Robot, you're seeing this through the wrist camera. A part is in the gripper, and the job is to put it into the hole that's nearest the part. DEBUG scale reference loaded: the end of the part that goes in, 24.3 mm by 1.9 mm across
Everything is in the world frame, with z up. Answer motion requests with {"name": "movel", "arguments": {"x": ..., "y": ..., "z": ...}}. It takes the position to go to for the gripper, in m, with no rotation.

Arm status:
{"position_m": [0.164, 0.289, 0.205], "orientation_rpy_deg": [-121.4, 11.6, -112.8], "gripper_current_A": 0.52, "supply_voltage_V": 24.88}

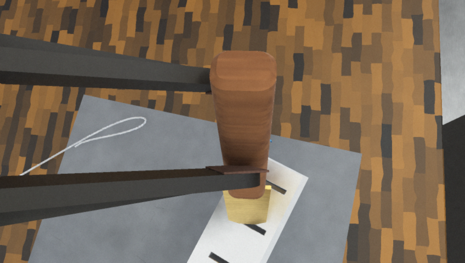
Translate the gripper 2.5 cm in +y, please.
{"name": "movel", "arguments": {"x": 0.164, "y": 0.314, "z": 0.205}}

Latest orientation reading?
[-121.4, 11.6, -112.8]
